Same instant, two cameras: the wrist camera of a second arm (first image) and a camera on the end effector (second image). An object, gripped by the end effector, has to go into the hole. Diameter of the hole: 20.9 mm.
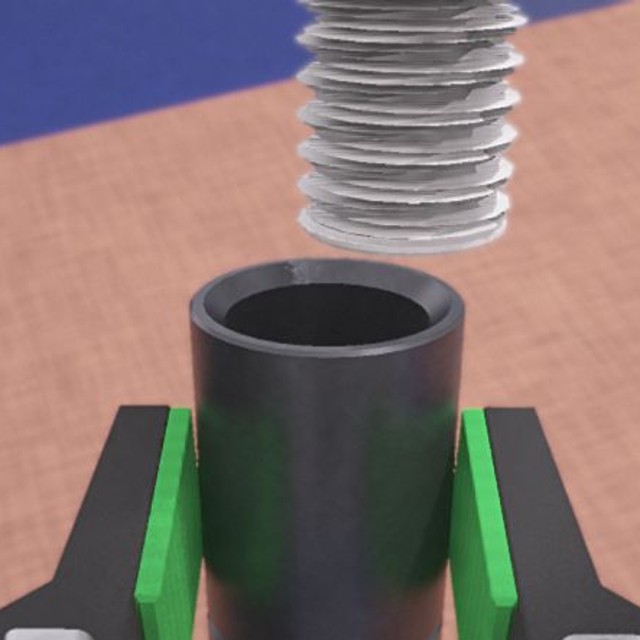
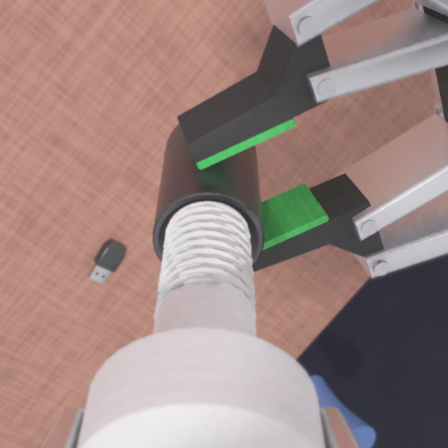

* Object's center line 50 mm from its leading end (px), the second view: (202, 408)
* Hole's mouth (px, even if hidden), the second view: (208, 241)
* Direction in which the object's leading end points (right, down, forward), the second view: [0.03, -0.60, 0.80]
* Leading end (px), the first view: (402, 227)

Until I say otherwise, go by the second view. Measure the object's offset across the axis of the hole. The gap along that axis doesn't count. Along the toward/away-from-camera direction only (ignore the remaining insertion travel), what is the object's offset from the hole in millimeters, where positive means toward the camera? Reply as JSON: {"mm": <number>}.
{"mm": 7.6}

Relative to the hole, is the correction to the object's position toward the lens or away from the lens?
Away from the lens
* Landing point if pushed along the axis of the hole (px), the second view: (208, 215)
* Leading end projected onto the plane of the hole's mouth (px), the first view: (398, 309)
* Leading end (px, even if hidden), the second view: (207, 235)

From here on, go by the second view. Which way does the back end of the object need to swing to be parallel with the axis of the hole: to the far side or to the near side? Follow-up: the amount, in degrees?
0°
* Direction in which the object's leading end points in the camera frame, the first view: [0.00, 0.89, 0.46]
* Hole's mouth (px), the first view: (327, 298)
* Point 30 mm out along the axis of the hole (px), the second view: (205, 325)
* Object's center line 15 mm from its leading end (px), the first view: (408, 59)

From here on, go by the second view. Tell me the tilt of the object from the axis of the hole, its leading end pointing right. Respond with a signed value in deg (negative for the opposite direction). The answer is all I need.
0
